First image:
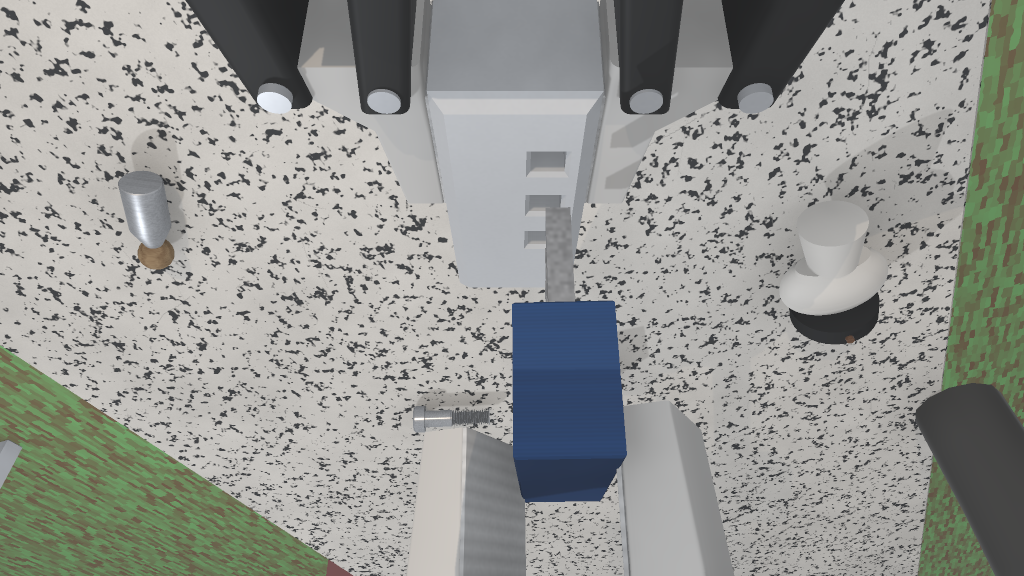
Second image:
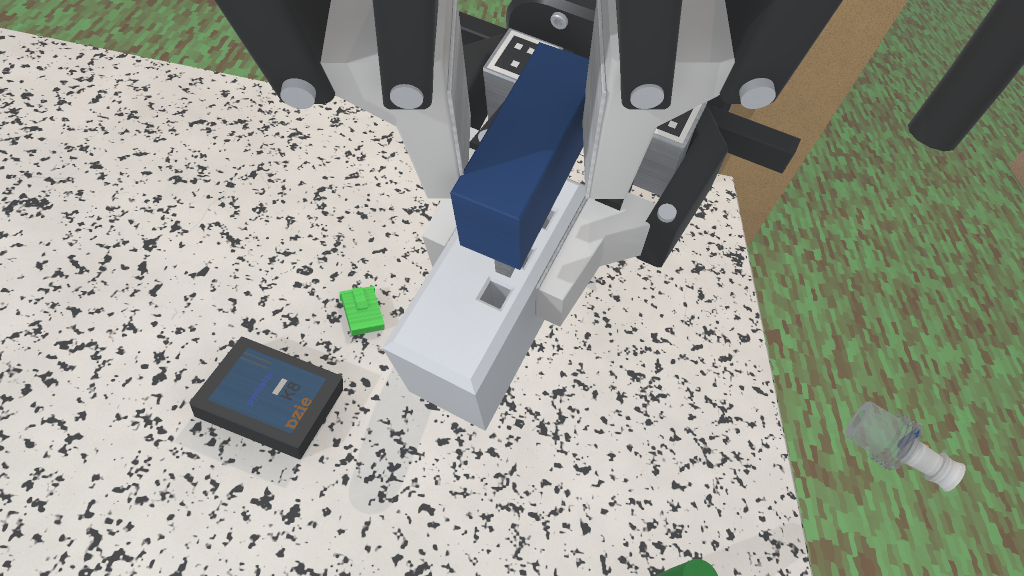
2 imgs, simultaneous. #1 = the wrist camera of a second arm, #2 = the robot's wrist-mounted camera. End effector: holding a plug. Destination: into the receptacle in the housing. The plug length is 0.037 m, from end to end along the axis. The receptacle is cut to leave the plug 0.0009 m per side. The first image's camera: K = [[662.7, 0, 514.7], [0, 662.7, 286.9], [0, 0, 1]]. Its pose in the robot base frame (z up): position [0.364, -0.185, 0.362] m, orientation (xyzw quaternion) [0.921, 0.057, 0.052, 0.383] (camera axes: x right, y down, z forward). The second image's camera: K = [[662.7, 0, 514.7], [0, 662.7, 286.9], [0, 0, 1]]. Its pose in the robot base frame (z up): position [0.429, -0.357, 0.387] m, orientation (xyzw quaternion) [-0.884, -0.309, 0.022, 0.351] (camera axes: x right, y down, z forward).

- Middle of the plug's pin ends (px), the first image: (556, 252)
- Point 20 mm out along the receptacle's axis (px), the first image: (547, 312)
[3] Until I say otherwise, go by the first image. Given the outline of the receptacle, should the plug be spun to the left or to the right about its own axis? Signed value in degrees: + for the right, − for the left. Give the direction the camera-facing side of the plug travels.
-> 2
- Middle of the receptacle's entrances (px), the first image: (545, 206)
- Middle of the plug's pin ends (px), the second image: (528, 225)
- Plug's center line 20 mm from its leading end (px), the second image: (529, 176)
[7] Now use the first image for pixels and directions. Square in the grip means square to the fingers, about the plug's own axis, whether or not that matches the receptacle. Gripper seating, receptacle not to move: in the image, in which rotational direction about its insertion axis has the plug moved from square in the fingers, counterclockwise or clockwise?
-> Clockwise
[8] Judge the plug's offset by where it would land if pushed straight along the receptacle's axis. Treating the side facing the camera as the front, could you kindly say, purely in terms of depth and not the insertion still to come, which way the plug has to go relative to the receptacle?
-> Toward the back
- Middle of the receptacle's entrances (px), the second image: (518, 253)
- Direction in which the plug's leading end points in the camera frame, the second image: [0.01, 0.41, 0.91]
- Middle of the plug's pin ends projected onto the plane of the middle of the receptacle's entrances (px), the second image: (528, 246)
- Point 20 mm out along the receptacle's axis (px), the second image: (517, 210)
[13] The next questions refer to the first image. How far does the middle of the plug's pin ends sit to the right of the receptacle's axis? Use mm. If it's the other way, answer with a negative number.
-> 1.6
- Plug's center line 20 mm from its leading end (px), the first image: (560, 370)
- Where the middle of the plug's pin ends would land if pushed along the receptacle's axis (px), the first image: (554, 197)
